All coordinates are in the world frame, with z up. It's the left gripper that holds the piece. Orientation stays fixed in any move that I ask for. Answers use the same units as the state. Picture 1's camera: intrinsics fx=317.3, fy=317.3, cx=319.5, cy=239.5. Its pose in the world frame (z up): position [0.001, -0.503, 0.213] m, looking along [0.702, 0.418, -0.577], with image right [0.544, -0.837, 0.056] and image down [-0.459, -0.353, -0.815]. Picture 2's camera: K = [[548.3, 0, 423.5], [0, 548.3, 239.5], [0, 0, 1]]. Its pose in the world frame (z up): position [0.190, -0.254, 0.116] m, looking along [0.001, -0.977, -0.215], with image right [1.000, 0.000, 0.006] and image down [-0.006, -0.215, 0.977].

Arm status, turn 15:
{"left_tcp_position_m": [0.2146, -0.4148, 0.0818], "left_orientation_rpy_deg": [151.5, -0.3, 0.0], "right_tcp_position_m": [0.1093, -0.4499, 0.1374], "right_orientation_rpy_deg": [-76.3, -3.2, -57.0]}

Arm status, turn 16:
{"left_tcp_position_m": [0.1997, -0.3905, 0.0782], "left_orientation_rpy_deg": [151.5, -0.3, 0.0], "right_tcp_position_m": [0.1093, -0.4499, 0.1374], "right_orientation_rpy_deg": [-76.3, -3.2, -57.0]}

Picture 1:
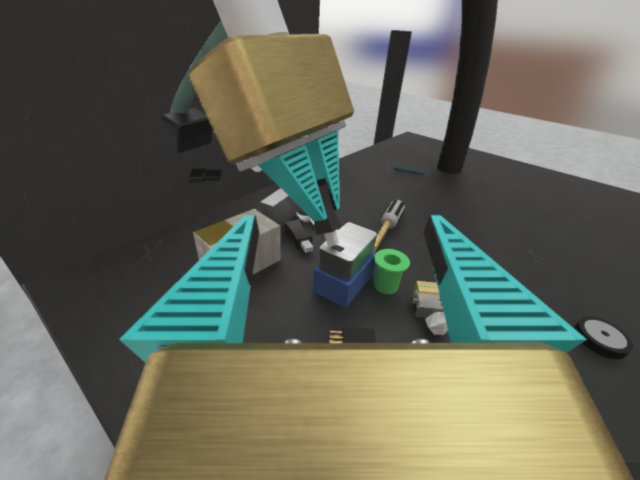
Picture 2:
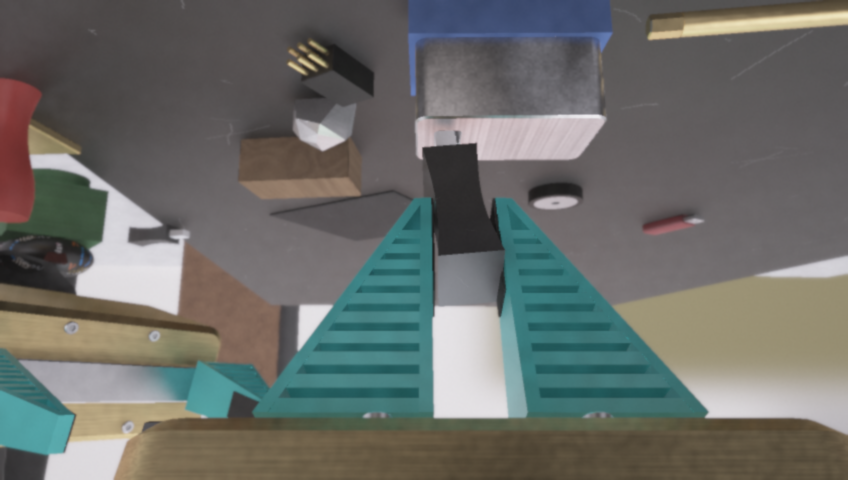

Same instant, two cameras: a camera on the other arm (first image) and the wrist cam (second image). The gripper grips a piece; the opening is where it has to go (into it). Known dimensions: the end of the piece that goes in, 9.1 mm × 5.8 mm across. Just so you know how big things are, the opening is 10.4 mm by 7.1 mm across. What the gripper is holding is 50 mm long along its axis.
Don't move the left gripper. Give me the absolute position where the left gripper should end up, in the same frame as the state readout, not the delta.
[0.1997, -0.3905, 0.0782]
